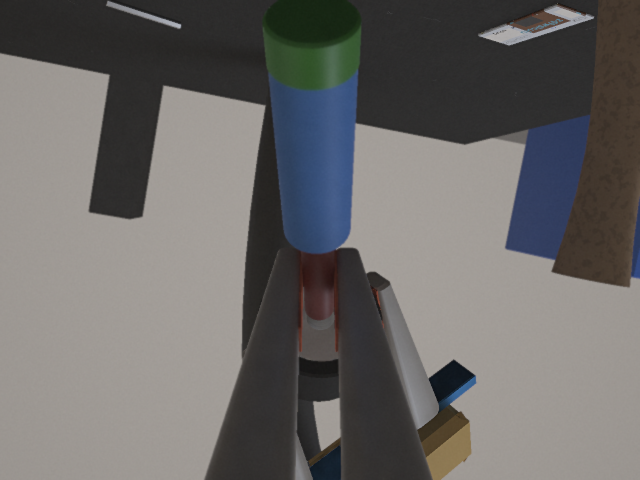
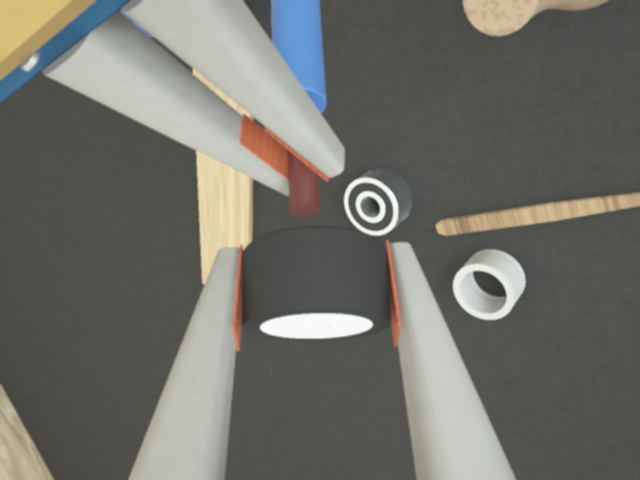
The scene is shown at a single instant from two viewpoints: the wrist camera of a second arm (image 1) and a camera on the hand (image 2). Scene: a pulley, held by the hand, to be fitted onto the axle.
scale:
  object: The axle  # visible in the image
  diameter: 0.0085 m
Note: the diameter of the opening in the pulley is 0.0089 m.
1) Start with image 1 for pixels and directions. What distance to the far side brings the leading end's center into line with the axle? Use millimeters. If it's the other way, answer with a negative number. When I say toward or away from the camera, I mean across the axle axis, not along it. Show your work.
Image 1: leading end at (320, 317), axle at (319, 307)
Image 2: leading end at (314, 251), axle at (304, 211)
Let g be the gap along the axis, d the offset away from image 1's camera, and s the offset to the right in image 1
s ≈ 0.3 mm
In image 1 it looks 2.9 mm out along the axis: 0.52 g - 0.85 d = 2.9
In image 2 it looks 11.2 mm out along the axis: 0.88 g + 0.39 d - 0.28 s = 11.2
Solving: g = 11.3 mm, d = 3.5 mm
Answer: -3.5

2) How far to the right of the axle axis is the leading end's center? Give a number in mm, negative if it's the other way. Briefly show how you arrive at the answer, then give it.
Leading end at (320, 317), axle at (319, 307)
Gap along the axis ≈ 11.3 mm
Pushed straight on, it lands at (319, 297)
Its miss has a component of 0.9 px right
Scale that way ≈ 3.41 px/mm
Offset = 0.9 / 3.41 = 0.3 mm
Answer: +0.3

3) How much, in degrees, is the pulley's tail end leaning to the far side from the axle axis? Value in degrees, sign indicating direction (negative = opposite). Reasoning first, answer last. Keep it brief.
Leading end at (320, 317)
20 mm back along its center line: (316, 344)
If it were straight, that would be at (321, 347)
The difference has a component of 3.2 px to the far side
At about 2.66 px/mm, that's 3.2 / 2.66 = 1.2 mm
Its tail end leans asin(1.2 / 20) = 3° that way, so its leading end points to the near side
Answer: +3

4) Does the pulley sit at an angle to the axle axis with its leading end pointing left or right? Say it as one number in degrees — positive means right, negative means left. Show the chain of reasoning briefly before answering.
Leading end at (320, 317)
20 mm back along its center line: (316, 344)
If it were straight, that would be at (321, 347)
The difference has a component of 4.2 px left
At about 2.96 px/mm, that's 4.2 / 2.96 = 1.4 mm
Its tail end leans asin(1.4 / 20) = 4° that way, so its leading end points right
Answer: +4
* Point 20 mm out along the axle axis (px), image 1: (320, 340)
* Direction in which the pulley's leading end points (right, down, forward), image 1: [0.06, -0.56, -0.82]
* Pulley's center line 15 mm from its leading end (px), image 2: (315, 304)
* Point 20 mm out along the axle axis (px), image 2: (307, 277)
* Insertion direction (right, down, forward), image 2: [-0.05, -0.90, 0.43]
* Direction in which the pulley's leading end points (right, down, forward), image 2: [-0.03, -0.94, 0.35]
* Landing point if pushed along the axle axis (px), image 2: (312, 215)

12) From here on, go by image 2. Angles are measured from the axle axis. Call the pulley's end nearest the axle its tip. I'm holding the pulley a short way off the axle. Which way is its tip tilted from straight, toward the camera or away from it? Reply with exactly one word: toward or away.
toward
